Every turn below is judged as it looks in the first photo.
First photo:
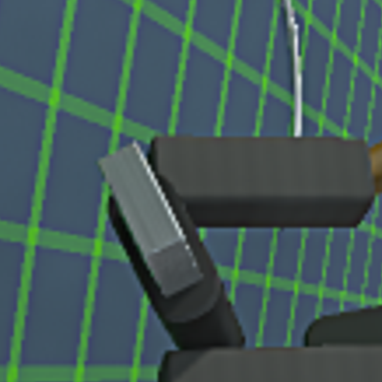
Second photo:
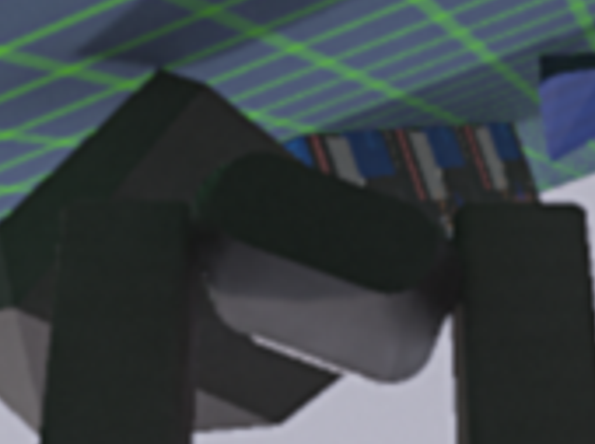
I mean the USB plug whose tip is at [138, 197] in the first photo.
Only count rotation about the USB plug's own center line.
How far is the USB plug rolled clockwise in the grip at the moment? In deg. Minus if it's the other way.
-21

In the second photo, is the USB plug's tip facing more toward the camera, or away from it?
Away
